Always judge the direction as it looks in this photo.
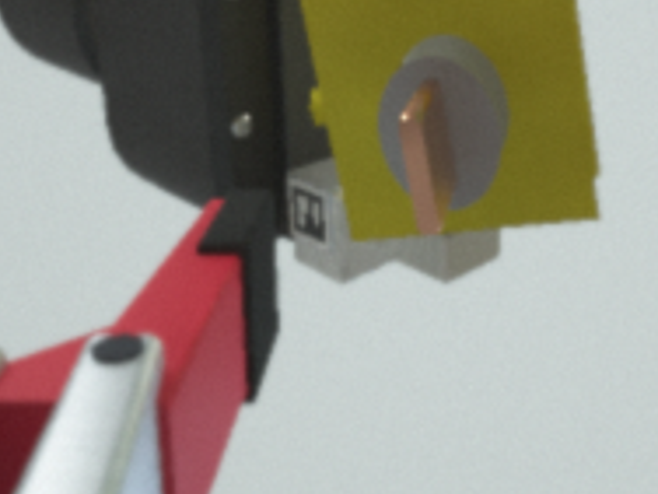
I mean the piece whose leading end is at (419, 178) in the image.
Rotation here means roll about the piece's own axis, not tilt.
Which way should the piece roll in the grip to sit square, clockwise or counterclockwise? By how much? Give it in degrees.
clockwise, 9°
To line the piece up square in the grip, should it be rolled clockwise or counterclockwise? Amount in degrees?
clockwise, 9°
